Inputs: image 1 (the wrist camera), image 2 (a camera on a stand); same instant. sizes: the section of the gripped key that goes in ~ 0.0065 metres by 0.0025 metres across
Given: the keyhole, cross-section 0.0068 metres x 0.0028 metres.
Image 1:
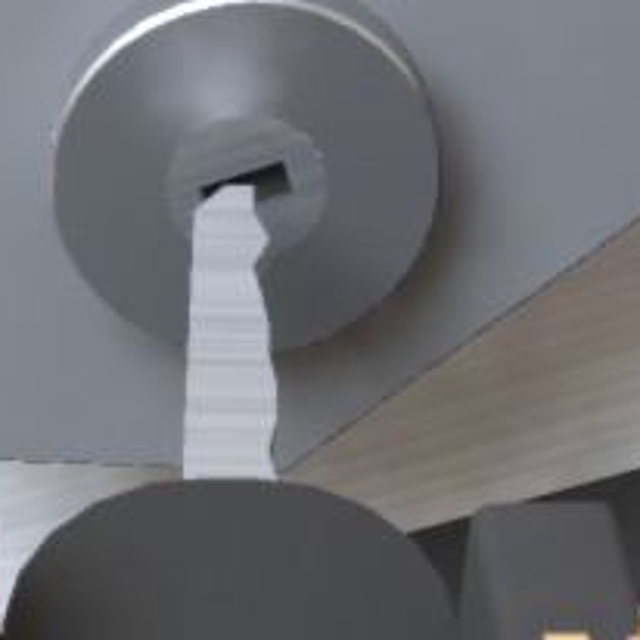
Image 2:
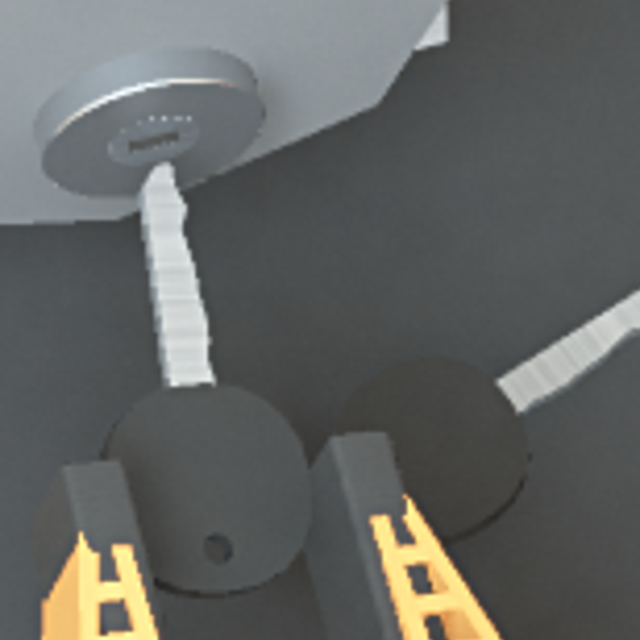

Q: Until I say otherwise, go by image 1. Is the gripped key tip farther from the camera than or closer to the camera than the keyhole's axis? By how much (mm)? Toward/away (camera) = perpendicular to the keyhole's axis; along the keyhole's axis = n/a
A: 2.0 mm closer
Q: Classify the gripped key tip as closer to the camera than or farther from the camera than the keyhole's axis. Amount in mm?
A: 2.0 mm closer
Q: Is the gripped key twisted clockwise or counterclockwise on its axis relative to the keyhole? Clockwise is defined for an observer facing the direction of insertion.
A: clockwise
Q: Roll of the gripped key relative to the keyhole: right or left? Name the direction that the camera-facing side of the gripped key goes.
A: right
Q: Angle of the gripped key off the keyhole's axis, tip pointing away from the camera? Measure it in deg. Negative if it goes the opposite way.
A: -11
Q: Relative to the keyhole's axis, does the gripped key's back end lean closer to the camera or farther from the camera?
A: farther
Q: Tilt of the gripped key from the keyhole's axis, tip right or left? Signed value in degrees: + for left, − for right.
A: -4
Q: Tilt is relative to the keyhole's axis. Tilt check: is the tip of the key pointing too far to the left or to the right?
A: right
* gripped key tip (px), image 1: [239, 198]
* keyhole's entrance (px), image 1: [246, 189]
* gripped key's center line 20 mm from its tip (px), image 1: [234, 385]
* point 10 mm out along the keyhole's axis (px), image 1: [251, 253]
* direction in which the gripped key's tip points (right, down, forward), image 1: [0.02, -0.80, 0.61]
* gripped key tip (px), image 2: [161, 168]
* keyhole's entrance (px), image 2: [154, 141]
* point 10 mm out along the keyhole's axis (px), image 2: [171, 205]
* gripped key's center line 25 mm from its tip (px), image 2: [186, 348]
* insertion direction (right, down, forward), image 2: [-0.26, -0.86, 0.44]
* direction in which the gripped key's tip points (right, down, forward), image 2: [-0.15, -0.94, 0.29]
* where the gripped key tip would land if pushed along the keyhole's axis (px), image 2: [152, 134]
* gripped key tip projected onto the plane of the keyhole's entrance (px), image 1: [236, 166]
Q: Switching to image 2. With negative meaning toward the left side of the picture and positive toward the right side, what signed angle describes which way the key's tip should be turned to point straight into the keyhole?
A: -7°
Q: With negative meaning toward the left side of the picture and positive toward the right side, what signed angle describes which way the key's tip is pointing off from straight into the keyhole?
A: +7°
